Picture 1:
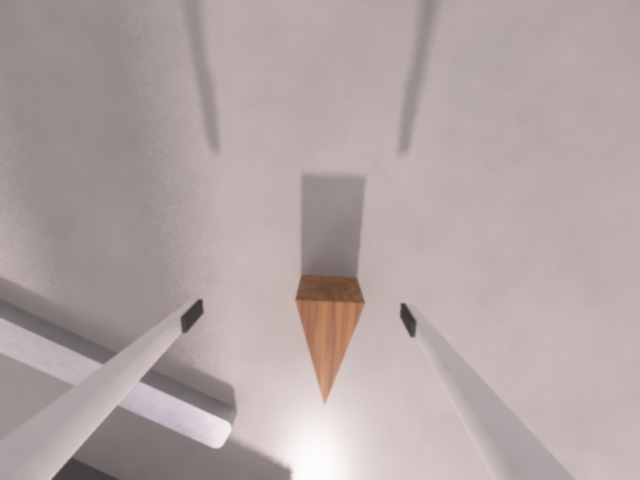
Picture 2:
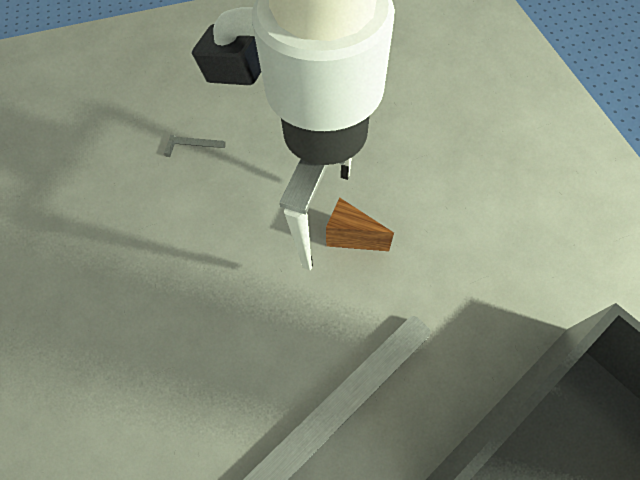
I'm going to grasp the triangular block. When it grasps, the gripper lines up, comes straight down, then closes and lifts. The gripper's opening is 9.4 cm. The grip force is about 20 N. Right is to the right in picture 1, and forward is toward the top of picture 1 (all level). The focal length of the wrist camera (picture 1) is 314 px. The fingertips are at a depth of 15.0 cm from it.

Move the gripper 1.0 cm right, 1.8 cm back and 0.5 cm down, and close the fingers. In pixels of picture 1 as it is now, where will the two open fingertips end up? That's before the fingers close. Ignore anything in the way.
[230, 336] and [416, 339]

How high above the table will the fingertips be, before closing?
4.4 cm

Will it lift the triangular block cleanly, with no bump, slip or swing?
No.

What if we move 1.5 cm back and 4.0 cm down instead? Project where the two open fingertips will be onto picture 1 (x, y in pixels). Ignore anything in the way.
[229, 301] and [383, 304]

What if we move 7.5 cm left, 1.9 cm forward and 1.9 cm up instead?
[0, 282] and [228, 286]

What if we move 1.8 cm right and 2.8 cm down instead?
[253, 286] and [420, 288]

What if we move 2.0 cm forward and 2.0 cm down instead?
[215, 254] and [392, 257]

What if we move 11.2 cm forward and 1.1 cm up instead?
[169, 36] and [422, 37]

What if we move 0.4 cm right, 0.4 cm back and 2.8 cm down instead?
[230, 292] and [395, 295]

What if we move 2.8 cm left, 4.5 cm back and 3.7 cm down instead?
[187, 348] and [337, 351]

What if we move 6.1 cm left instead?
[76, 305] and [271, 308]
